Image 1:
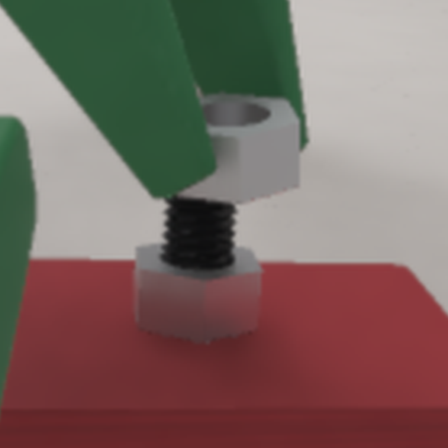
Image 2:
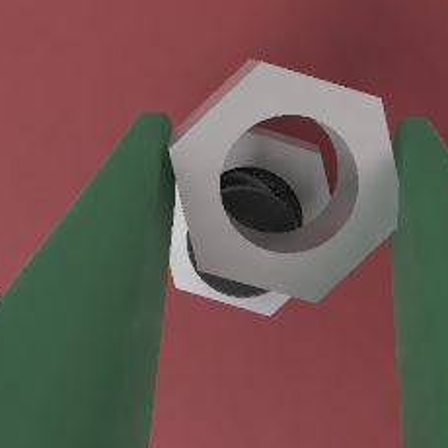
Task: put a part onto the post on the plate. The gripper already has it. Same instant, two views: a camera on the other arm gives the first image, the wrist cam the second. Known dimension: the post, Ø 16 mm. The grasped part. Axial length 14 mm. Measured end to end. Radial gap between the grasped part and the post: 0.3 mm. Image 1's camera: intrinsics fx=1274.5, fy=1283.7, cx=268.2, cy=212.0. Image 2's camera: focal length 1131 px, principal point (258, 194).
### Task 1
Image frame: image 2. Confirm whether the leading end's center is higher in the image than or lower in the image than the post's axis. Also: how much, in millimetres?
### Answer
10 mm higher
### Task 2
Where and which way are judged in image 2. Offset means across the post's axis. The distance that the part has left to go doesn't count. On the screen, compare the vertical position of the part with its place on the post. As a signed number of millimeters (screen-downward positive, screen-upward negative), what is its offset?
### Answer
-10 mm
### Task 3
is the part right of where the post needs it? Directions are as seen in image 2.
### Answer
yes
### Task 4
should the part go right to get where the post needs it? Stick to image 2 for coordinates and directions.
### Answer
no
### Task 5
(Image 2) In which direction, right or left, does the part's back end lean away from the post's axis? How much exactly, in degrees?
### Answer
7.6° right
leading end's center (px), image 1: (231, 178)
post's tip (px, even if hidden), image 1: (202, 181)
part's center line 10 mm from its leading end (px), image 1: (230, 131)
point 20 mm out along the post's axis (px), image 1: (207, 87)
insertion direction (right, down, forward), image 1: [-0.07, 0.96, 0.27]
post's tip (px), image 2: (243, 242)
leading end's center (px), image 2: (275, 170)
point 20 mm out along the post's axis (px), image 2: (237, 274)
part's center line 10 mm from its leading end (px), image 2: (285, 180)
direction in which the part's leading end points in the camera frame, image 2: [-0.11, -0.14, 0.98]
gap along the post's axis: 3 mm
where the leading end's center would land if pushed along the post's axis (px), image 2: (275, 167)
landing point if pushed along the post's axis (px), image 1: (229, 194)
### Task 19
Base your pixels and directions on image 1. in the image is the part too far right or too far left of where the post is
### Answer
too far right
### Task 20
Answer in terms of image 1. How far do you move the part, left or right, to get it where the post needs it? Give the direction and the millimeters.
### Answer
6 mm left
